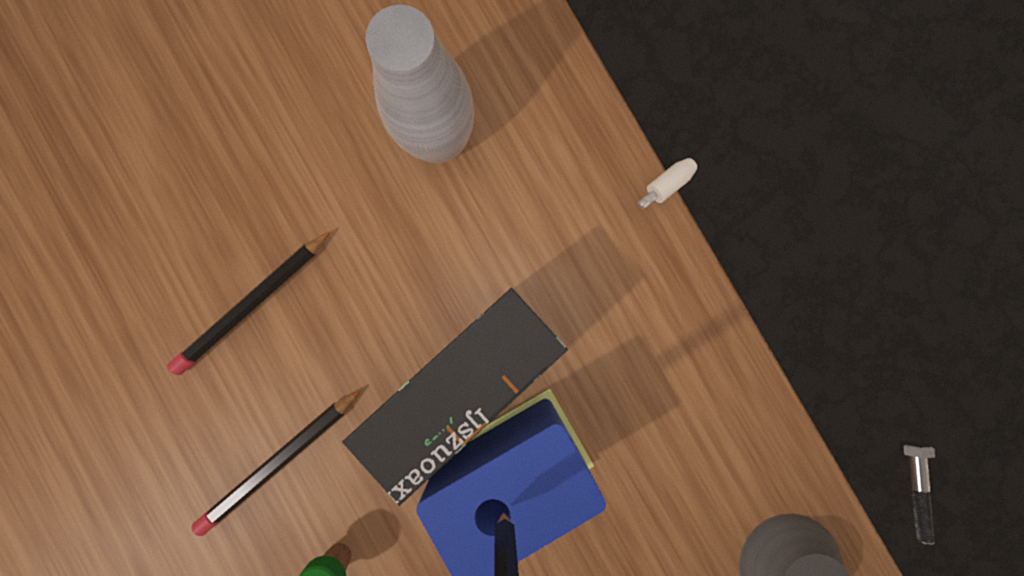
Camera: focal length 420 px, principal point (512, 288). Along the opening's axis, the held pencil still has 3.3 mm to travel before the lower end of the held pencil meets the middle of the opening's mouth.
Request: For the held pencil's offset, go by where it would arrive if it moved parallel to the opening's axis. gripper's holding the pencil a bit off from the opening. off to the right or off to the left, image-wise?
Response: to the right
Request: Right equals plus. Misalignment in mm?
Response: 4.6 mm
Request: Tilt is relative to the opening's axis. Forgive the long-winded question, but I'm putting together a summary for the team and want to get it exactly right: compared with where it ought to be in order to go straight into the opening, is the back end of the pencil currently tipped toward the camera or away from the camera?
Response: Toward
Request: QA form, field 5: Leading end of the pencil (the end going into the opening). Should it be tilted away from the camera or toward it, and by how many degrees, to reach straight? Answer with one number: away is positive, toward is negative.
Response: -2°
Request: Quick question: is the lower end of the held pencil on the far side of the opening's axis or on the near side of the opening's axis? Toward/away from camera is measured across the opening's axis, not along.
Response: near side
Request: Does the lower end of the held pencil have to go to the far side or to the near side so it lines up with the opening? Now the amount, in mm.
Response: 3.4 mm to the far side
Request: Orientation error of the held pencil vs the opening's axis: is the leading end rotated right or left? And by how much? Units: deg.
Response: 1 degree left
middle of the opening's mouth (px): (492, 517)
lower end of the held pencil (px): (503, 513)
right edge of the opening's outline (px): (510, 517)
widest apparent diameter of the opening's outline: 37 px
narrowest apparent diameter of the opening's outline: 36 px
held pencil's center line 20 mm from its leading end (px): (504, 537)
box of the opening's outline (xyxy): [474, 499, 510, 535]
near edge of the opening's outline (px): (493, 499)
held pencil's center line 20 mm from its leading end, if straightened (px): (503, 540)
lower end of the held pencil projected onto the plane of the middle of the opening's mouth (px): (503, 509)
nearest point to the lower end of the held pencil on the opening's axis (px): (492, 521)
